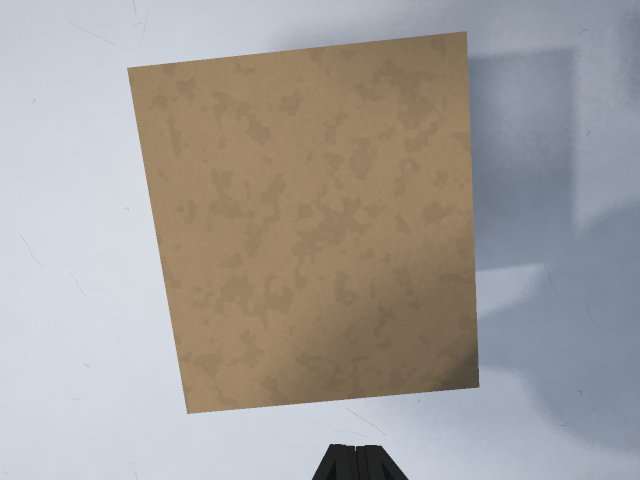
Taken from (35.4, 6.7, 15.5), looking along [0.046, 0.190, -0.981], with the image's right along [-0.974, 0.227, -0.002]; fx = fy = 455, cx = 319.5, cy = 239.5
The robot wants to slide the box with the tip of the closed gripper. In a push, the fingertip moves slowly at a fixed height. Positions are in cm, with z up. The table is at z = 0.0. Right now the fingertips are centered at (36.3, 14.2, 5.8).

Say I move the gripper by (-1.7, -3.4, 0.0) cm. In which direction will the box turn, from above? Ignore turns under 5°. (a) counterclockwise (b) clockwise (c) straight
a
